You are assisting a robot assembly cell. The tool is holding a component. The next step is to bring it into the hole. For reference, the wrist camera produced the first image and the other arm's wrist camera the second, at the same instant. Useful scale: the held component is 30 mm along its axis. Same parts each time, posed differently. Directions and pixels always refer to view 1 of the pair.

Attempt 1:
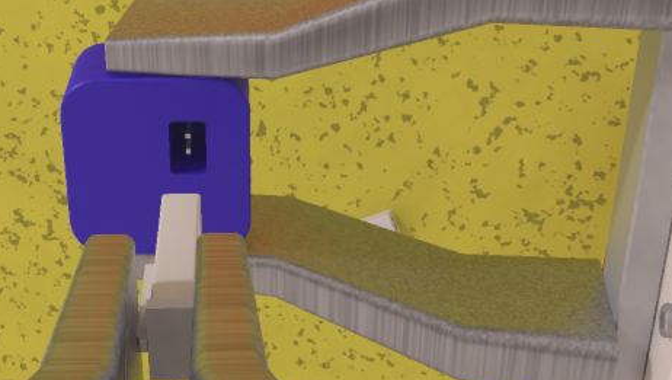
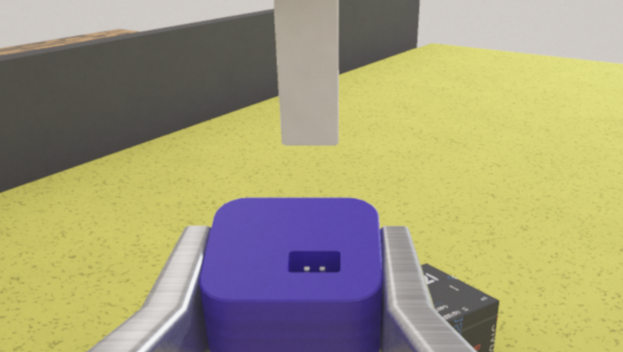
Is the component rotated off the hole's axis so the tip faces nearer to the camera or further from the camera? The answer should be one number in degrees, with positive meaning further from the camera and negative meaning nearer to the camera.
0

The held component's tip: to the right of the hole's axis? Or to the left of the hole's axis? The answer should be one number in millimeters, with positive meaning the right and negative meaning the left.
0
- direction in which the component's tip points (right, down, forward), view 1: [-0.01, -0.49, 0.87]
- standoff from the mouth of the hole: 23 mm

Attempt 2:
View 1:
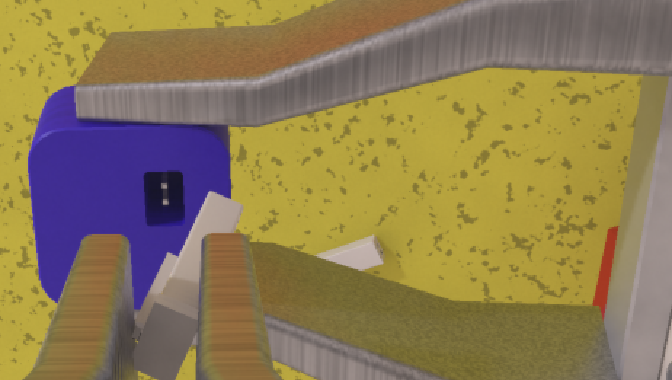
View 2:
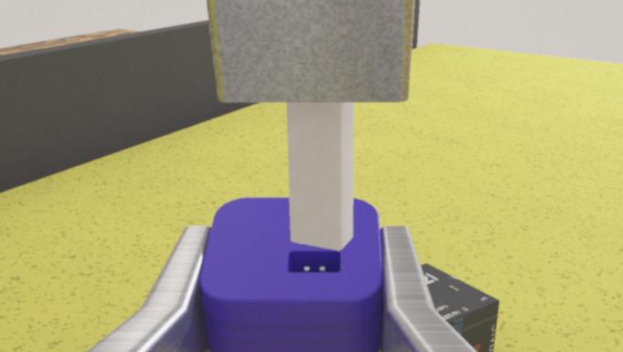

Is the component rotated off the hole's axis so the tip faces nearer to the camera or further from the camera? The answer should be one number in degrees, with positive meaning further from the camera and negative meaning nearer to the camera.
-1

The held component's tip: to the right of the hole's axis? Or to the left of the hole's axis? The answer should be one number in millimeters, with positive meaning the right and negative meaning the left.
7
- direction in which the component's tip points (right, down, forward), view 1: [0.18, -0.48, 0.86]
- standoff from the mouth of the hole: 10 mm

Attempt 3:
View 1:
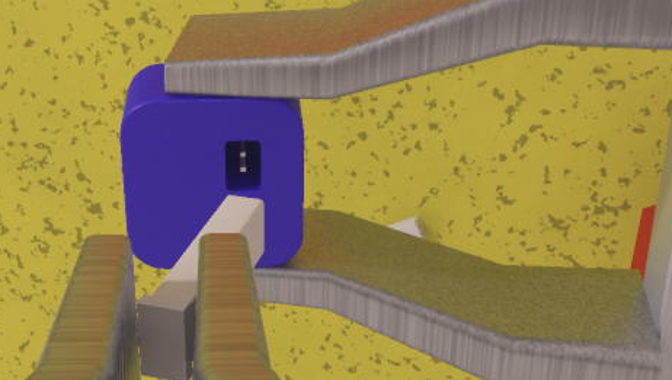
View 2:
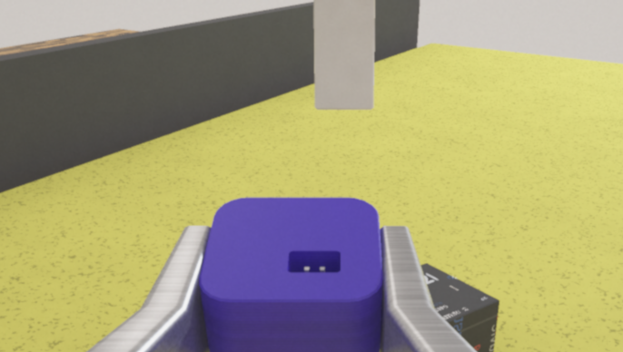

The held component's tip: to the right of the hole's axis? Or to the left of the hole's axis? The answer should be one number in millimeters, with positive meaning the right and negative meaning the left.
0
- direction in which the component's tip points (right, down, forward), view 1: [0.32, -0.47, 0.82]
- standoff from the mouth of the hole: 28 mm

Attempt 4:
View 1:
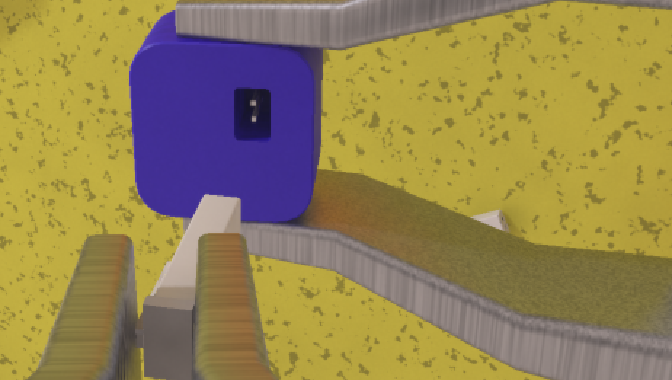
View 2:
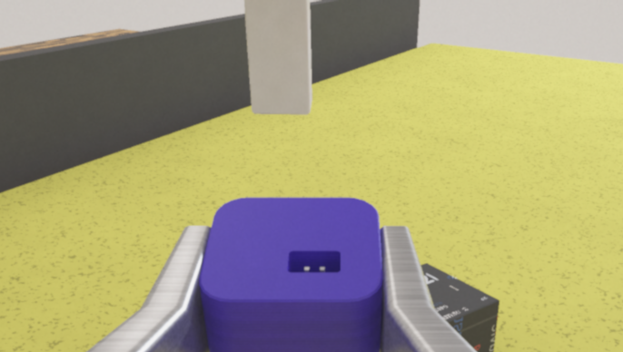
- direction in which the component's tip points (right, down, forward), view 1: [0.19, -0.48, 0.86]
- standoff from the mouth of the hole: 28 mm

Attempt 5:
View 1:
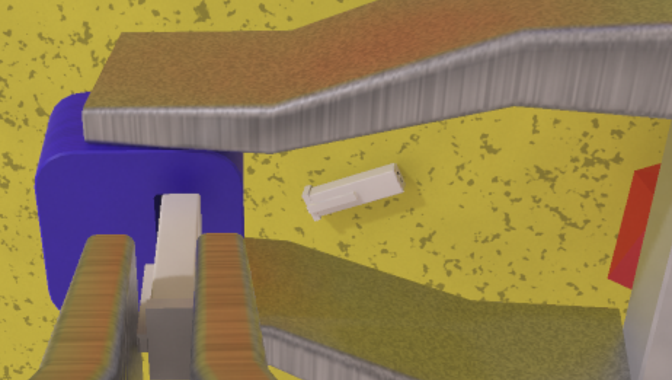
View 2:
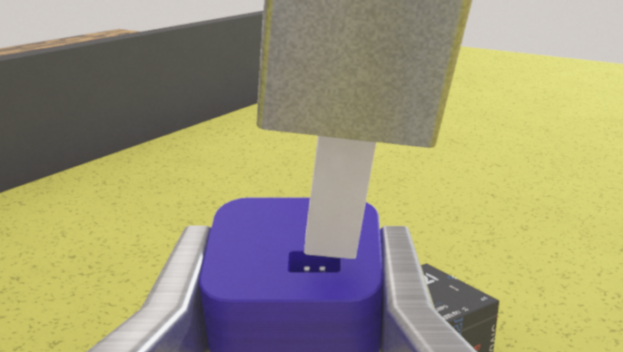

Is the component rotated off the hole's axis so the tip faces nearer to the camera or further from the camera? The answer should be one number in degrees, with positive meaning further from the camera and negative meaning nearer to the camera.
7

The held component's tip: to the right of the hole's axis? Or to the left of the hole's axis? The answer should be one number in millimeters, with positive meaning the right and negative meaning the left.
1
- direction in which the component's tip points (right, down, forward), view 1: [-0.01, -0.49, 0.87]
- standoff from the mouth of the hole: 4 mm

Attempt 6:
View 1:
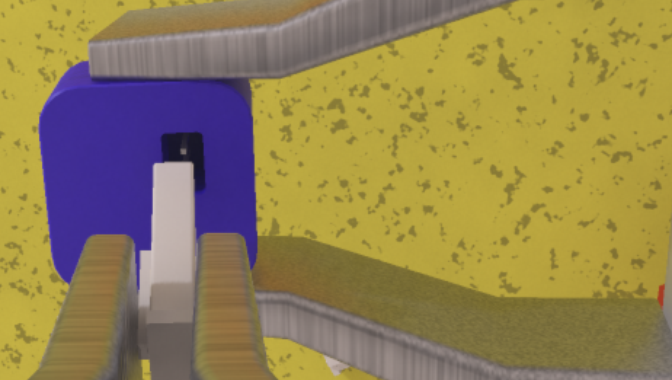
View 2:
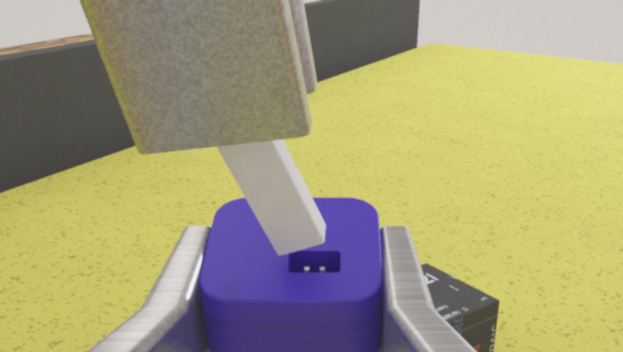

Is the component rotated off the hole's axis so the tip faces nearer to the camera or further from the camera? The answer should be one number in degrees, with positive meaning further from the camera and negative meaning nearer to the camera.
-20

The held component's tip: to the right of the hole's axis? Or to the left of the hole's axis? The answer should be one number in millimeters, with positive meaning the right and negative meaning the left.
-1
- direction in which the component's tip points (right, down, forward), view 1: [-0.04, -0.67, 0.74]
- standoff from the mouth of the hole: 3 mm
